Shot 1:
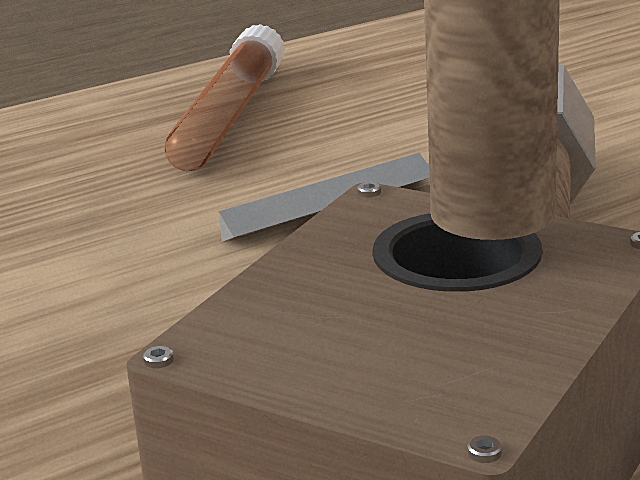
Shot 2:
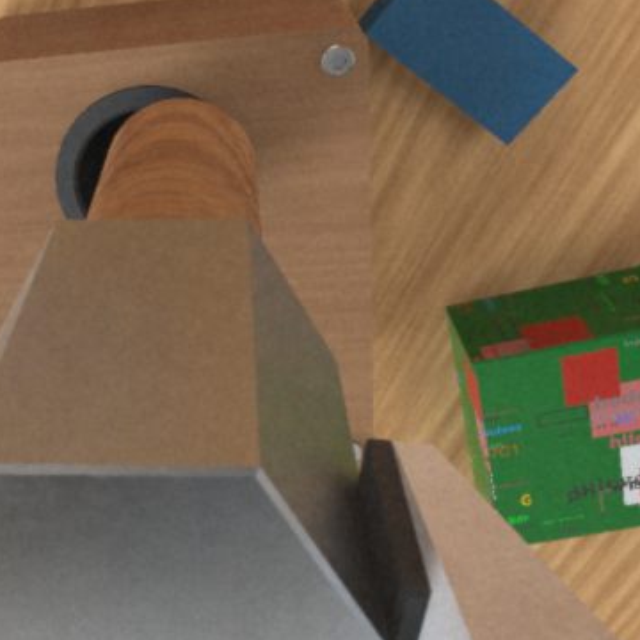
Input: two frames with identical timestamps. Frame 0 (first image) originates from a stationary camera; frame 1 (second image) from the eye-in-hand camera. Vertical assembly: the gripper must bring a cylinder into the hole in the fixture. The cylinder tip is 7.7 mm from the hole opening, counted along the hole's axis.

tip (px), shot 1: (492, 211)
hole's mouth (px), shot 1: (456, 246)
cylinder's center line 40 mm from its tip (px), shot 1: (491, 30)
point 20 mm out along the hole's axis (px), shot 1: (456, 161)
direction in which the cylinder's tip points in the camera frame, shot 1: [0.07, 0.89, 0.45]
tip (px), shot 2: (181, 171)
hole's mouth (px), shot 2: (151, 183)
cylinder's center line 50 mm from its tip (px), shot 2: (164, 304)
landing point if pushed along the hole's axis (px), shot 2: (183, 157)
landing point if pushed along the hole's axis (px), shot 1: (492, 243)
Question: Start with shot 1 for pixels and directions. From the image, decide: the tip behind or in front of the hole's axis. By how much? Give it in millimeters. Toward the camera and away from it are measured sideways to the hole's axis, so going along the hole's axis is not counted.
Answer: behind, 1.4 mm
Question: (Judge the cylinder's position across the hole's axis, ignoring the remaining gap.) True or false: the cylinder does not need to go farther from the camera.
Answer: True
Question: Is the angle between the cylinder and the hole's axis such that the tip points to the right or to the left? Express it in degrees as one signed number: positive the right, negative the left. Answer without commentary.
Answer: 1
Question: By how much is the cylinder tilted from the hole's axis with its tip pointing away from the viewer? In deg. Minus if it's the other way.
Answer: 1
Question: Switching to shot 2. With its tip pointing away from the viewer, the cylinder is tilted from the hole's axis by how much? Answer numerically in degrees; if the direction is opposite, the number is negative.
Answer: -1
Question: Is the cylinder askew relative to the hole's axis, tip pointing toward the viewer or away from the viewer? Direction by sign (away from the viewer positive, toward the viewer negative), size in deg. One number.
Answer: -1
